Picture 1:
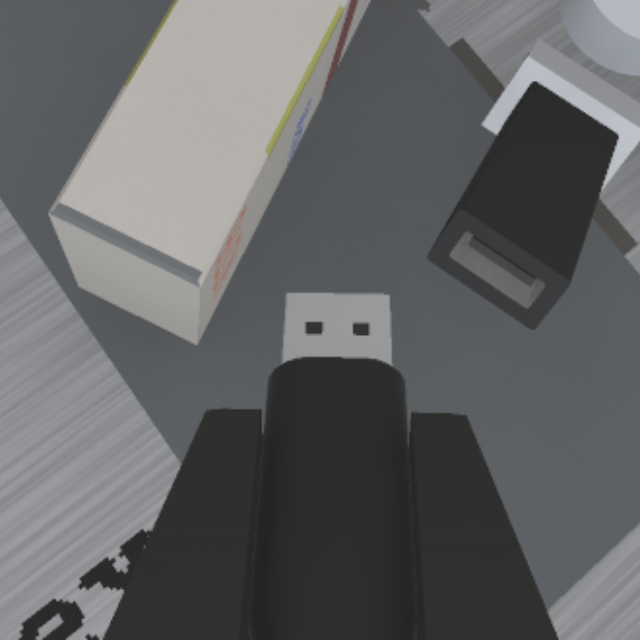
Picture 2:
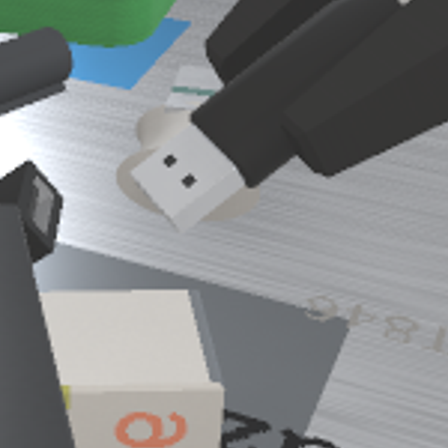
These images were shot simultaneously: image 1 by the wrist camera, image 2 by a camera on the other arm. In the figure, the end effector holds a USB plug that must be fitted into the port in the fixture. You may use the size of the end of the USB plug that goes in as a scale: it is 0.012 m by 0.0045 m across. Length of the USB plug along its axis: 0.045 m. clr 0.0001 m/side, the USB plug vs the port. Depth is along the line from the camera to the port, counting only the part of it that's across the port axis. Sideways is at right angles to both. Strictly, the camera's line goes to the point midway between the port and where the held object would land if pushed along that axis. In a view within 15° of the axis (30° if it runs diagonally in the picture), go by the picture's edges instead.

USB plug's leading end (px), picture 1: (337, 305)
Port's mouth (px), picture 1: (497, 270)
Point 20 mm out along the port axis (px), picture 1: (458, 355)
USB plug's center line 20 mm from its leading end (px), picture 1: (335, 448)
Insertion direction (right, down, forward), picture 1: [0.36, -0.33, 0.87]
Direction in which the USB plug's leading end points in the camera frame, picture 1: [0.02, -0.55, 0.83]
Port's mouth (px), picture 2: (40, 204)
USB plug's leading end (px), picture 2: (154, 203)
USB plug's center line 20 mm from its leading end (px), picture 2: (261, 118)
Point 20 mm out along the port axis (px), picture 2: (140, 141)
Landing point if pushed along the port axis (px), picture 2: (43, 269)
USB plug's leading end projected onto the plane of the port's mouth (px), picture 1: (391, 225)

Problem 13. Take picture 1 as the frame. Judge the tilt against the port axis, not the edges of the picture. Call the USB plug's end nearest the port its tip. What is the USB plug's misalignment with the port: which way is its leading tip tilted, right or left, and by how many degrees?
Left, 23 degrees

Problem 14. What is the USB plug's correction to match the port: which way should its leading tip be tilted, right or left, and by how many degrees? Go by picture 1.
Right, 23 degrees

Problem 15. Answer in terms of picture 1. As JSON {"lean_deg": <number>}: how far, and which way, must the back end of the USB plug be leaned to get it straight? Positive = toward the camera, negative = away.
{"lean_deg": 5}

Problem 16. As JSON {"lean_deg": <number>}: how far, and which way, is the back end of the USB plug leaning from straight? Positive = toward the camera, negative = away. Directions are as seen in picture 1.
{"lean_deg": -5}

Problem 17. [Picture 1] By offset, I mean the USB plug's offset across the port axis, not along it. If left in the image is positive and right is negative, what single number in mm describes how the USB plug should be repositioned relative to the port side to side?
-14.8 mm

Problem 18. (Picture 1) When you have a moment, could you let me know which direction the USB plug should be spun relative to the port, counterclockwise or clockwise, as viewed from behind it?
Clockwise

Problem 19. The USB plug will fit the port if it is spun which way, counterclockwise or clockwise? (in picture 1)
clockwise

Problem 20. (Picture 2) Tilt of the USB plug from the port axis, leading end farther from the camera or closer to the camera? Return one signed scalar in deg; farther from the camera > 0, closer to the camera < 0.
-22

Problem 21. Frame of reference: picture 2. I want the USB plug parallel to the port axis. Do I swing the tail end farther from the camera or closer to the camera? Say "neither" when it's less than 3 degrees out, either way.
Closer
